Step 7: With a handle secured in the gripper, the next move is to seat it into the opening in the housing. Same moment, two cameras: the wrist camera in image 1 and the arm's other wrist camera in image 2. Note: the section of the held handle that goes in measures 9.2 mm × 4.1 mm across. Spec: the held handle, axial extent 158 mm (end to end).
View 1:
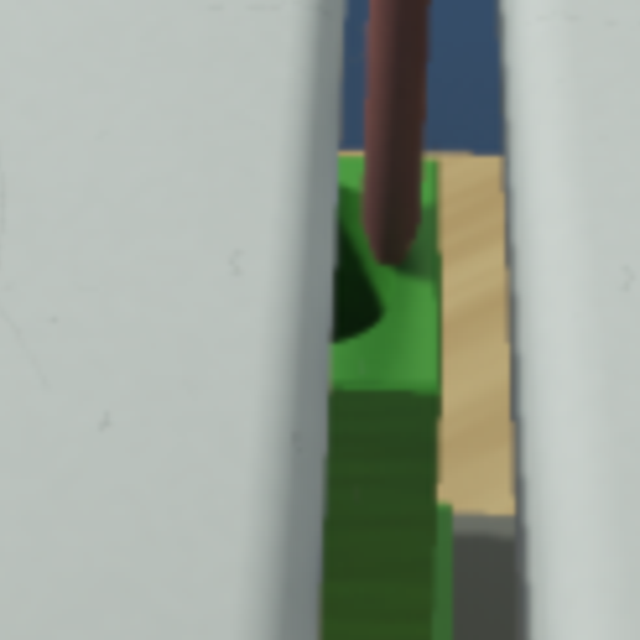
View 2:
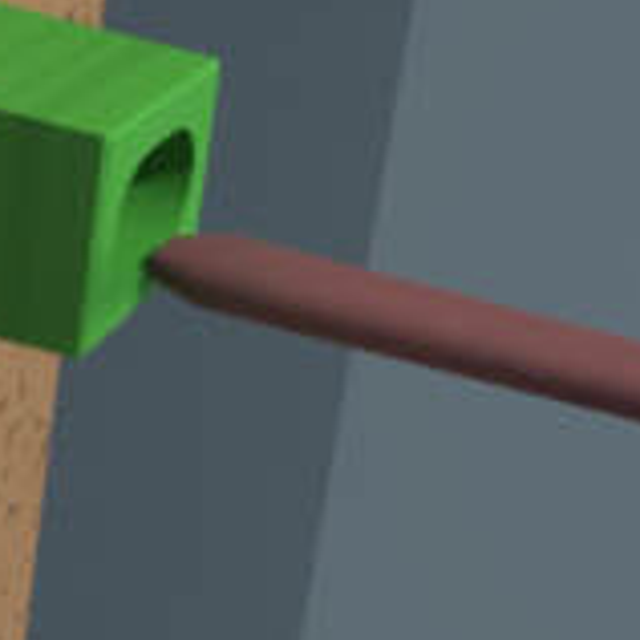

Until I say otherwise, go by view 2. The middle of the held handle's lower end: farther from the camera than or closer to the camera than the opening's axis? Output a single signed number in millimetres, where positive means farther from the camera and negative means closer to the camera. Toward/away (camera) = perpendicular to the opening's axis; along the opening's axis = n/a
3.7
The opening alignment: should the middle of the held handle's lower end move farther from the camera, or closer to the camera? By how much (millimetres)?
Closer, 3.7 mm
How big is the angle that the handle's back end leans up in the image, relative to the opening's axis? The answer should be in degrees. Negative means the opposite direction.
0
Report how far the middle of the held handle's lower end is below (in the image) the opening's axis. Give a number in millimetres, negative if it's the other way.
3.8
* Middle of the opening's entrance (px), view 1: (318, 260)
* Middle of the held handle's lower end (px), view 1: (390, 238)
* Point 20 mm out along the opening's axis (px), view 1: (323, 28)
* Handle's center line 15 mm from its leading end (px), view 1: (396, 66)
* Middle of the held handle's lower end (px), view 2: (163, 257)
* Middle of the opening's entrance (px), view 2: (155, 203)
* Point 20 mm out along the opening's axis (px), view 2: (414, 269)
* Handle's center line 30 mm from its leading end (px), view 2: (541, 355)
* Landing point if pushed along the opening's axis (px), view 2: (156, 255)
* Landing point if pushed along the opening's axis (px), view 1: (389, 243)
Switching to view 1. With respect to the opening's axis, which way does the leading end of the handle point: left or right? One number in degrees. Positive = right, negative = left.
0
